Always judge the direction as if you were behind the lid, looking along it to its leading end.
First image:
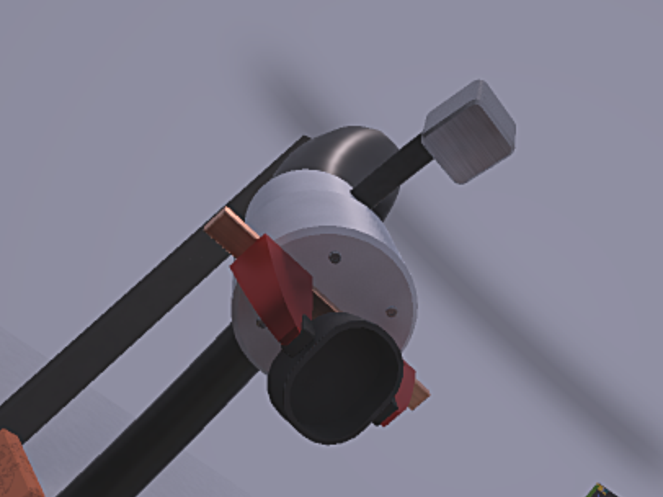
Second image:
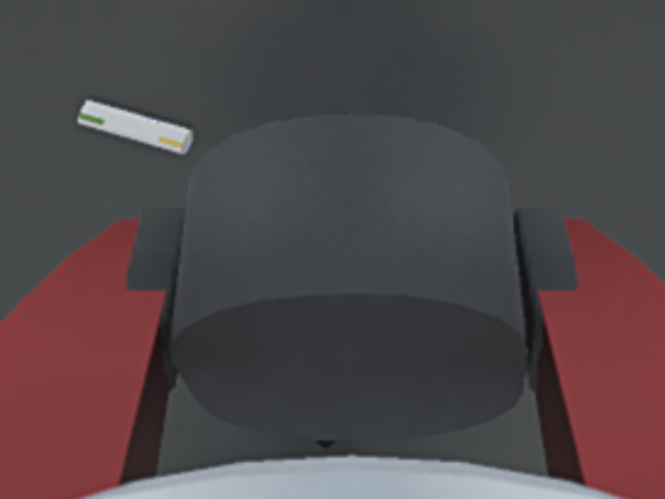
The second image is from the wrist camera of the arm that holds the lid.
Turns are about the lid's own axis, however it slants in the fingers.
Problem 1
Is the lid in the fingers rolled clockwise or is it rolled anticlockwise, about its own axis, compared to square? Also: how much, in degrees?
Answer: anticlockwise, 4.9°
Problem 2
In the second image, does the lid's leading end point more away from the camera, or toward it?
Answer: away
